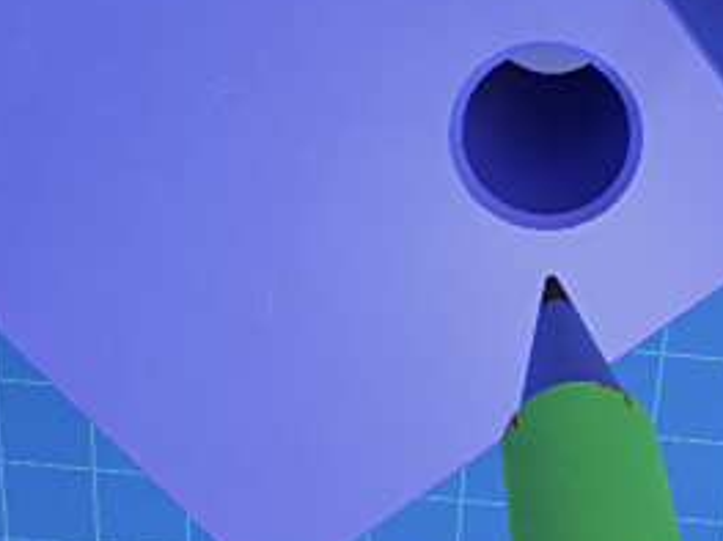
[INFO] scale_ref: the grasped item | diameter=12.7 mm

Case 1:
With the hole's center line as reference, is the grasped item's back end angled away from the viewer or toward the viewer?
Away

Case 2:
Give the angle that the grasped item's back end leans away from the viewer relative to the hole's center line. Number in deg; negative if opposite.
3.4

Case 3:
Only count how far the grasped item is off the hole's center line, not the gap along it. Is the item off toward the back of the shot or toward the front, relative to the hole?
Toward the back

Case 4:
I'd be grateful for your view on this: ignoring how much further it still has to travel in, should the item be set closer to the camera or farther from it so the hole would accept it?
closer

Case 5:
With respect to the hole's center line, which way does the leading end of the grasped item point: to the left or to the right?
Left

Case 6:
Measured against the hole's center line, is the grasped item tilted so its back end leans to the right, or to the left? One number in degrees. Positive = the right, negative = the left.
5.1
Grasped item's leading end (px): (551, 281)
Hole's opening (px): (546, 138)
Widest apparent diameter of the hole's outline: 171 px
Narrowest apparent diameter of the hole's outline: 164 px
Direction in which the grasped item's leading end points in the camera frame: [-0.10, -0.60, 0.80]
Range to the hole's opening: 17.2 cm
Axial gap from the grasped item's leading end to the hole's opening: 3 mm
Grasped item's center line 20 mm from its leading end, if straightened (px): (549, 378)
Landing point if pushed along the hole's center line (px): (552, 267)
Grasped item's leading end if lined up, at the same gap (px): (545, 151)
